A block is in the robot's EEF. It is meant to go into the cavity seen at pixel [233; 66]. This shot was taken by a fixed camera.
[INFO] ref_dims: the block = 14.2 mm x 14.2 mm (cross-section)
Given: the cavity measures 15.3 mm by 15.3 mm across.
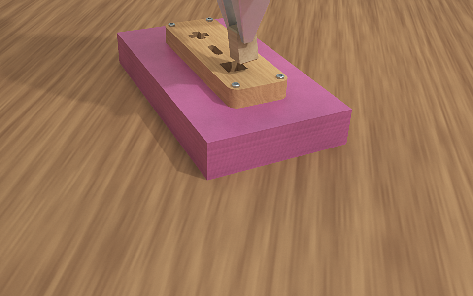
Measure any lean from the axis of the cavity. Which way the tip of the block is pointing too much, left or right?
It points too much to the right.
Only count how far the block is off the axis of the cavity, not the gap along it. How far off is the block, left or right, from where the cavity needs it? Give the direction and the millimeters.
7.3 mm right
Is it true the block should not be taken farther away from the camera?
No
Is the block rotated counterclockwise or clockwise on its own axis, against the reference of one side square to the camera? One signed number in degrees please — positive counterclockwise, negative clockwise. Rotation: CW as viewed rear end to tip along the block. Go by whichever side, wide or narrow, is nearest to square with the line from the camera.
26
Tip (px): (244, 59)
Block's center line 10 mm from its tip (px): (243, 45)
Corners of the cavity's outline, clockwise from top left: (218, 63), (238, 60), (248, 68), (228, 72)
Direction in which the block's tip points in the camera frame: [0.09, 0.83, 0.55]
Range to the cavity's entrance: 39.3 cm
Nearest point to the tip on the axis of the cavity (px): (233, 53)
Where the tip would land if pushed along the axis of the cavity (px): (243, 72)
